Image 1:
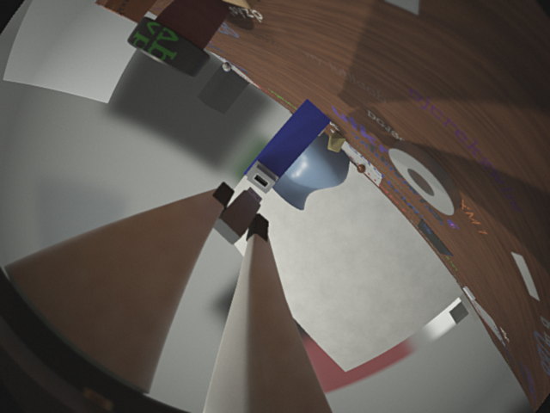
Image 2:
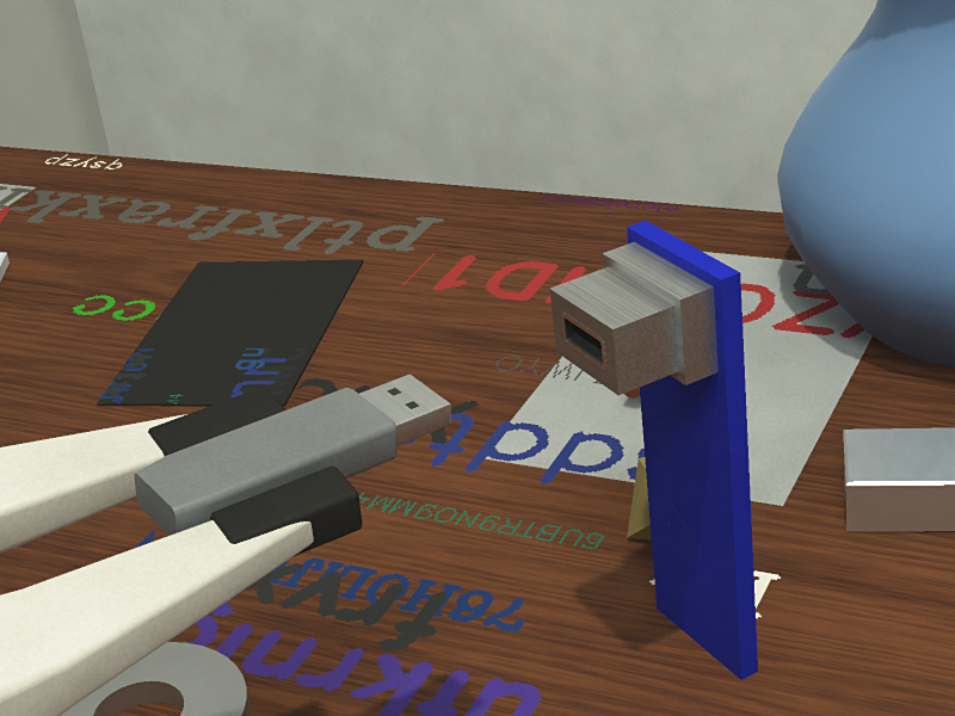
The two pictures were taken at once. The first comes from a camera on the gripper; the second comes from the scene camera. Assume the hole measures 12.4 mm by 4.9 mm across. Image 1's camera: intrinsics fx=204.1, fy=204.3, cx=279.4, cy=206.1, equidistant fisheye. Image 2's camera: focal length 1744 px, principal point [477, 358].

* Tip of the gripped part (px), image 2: [430, 398]
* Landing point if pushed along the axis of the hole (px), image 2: [588, 338]
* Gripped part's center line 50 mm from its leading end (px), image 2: [172, 500]
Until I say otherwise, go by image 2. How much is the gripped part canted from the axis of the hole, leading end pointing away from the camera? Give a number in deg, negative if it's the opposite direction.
+9
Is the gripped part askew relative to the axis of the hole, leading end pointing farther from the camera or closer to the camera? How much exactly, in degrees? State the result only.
Farther, 9°
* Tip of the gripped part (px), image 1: [254, 194]
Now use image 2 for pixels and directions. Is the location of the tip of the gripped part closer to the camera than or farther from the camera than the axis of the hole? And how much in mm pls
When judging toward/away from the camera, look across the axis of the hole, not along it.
Closer, 2.2 mm
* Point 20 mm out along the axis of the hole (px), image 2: [487, 377]
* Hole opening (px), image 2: [583, 341]
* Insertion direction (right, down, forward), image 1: [-0.01, -0.41, 0.91]
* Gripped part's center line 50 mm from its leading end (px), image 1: [228, 229]
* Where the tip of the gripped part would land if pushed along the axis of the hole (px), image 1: [258, 180]
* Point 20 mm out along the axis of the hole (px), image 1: [259, 188]
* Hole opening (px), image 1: [261, 180]
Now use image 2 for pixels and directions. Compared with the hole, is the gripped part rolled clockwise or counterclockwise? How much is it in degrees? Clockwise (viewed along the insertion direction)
Clockwise, 5°
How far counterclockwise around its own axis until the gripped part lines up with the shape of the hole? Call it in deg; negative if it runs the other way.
+5
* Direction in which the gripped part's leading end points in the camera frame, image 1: [0.14, -0.38, 0.92]
